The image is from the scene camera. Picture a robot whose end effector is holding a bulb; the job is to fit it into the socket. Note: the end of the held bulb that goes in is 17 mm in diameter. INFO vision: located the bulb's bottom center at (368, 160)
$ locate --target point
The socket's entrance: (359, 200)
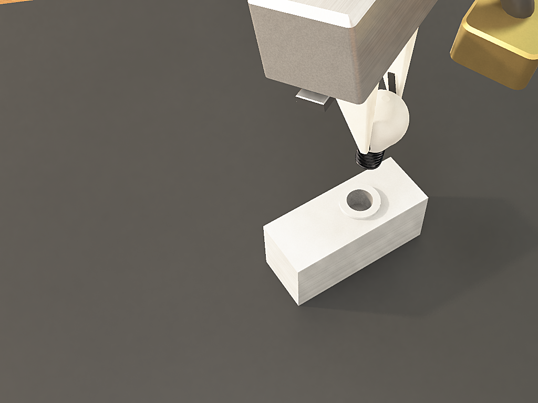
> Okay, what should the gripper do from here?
Tilt the bulb's top 7 deg left and 3 deg to the near side, pivoting on its bottom. Shift the bulb 2.6 mm left. Then guide it straight in.
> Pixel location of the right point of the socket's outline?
(373, 201)
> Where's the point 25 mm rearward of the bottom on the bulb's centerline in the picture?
(375, 132)
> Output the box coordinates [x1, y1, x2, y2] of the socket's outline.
[346, 189, 373, 211]
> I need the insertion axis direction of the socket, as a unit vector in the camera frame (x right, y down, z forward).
[0.04, 0.57, 0.82]
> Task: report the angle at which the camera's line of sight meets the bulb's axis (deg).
42
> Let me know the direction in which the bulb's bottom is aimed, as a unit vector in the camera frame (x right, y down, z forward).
[-0.08, 0.60, 0.80]
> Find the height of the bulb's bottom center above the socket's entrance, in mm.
44.4
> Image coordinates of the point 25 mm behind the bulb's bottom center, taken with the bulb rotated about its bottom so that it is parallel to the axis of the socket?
(370, 134)
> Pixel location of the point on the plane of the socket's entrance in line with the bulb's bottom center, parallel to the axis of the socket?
(363, 200)
